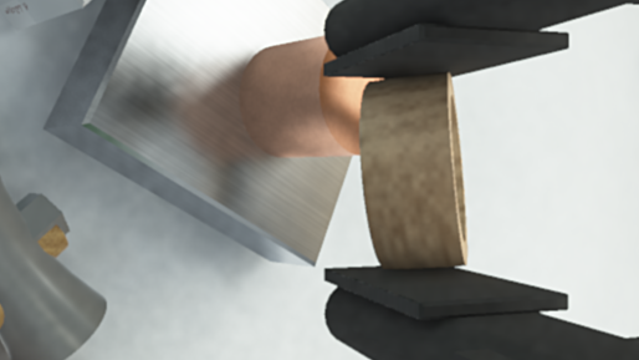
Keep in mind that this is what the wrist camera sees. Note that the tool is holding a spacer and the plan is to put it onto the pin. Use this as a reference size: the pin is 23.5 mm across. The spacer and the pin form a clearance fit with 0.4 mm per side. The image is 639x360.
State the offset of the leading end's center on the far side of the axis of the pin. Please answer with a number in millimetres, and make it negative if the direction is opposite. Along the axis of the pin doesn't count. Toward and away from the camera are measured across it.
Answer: -8.2
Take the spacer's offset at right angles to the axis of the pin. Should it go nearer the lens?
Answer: No
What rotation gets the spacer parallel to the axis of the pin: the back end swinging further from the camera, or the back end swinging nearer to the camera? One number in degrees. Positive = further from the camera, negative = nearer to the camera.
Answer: -30.0
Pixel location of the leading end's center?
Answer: (377, 175)
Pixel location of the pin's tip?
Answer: (362, 92)
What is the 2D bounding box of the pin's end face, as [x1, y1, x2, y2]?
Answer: [319, 29, 400, 155]
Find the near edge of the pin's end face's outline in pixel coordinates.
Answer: (319, 92)
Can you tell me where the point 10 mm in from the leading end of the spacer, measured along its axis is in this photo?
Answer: (437, 170)
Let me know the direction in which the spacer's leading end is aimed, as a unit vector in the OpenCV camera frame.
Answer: [-0.95, 0.08, 0.30]
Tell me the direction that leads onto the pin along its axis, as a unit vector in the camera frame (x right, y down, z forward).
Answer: [-0.68, -0.01, 0.73]
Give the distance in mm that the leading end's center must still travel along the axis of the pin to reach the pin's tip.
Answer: 9.5 mm
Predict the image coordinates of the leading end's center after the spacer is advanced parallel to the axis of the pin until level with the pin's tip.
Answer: (336, 175)
